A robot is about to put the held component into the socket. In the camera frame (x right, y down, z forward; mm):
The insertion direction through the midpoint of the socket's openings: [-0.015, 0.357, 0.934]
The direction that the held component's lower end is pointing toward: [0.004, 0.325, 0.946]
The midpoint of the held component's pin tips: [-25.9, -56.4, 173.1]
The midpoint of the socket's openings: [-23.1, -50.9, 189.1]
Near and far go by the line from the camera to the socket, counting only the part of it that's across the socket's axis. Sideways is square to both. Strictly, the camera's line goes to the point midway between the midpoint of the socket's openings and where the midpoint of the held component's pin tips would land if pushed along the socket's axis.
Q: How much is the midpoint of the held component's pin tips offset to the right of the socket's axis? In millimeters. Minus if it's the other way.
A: -3.1
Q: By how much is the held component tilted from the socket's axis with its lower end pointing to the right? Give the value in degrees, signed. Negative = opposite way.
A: +1
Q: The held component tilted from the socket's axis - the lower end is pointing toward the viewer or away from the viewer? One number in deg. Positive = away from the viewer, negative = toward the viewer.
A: +2
